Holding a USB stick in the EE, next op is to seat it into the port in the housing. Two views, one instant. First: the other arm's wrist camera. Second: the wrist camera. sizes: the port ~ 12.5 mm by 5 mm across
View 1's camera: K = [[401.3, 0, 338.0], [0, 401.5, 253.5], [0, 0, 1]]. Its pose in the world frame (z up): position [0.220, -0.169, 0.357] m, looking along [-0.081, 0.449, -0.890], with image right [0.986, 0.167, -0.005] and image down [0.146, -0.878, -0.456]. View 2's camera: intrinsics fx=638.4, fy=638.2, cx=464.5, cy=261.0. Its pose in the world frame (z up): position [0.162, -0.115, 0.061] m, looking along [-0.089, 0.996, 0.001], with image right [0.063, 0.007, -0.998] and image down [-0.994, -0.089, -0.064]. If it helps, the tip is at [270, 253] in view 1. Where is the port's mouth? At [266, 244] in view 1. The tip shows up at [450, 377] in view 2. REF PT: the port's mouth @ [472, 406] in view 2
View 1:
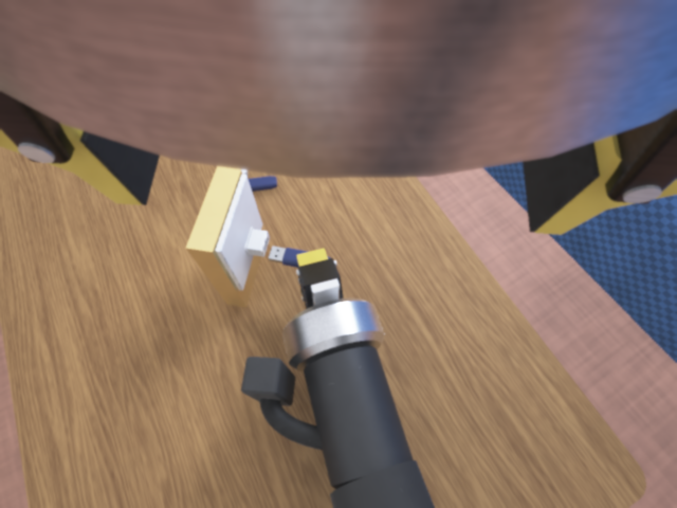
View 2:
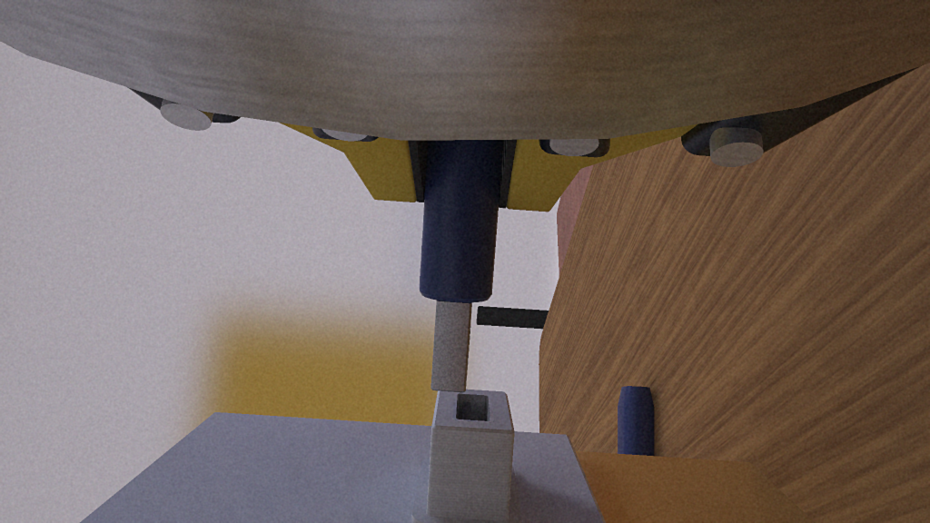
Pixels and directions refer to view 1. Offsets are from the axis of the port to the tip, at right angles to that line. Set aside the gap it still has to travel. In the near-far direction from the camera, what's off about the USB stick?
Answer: It's too near the camera.
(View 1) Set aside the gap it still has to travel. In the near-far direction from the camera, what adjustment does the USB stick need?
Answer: Move it farther from the camera.
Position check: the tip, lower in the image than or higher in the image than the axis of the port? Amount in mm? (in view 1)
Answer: lower, 7.0 mm
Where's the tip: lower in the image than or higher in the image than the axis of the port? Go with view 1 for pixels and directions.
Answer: lower
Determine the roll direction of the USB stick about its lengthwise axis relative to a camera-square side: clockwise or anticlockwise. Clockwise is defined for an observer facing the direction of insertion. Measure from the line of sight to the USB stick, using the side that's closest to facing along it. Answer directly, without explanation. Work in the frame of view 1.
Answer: clockwise
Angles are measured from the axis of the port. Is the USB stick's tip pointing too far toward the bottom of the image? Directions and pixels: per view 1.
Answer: No
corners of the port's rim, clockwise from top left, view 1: [267, 236], [268, 239], [264, 251], [263, 249]
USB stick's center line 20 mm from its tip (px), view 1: [294, 257]
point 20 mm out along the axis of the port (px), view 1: [289, 247]
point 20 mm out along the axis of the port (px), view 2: [481, 277]
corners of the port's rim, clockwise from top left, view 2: [457, 393], [488, 395], [490, 421], [455, 419]
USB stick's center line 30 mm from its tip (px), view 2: [465, 156]
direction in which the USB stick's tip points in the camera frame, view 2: [-0.07, 0.99, 0.14]
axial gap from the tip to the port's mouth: 7.0 mm
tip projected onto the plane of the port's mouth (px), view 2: [447, 426]
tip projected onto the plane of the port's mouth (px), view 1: [262, 251]
